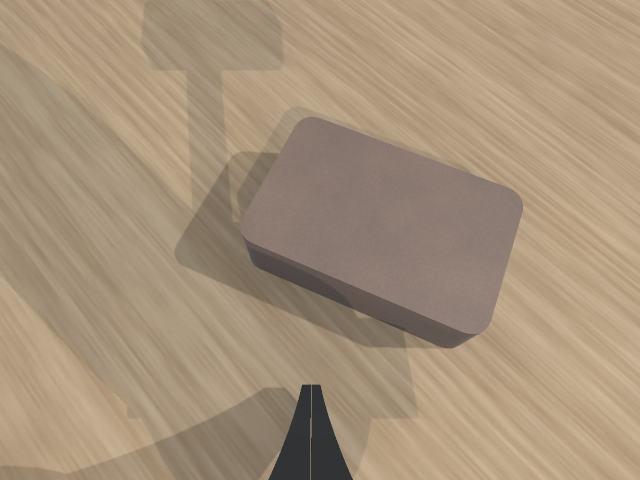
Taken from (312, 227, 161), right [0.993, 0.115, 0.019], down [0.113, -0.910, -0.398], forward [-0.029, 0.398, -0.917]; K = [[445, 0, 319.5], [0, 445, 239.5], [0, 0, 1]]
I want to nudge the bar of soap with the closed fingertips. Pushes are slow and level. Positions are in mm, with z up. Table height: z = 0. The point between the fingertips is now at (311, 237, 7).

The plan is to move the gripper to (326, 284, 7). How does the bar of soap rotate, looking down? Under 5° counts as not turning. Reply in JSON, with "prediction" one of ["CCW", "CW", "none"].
{"prediction": "none"}
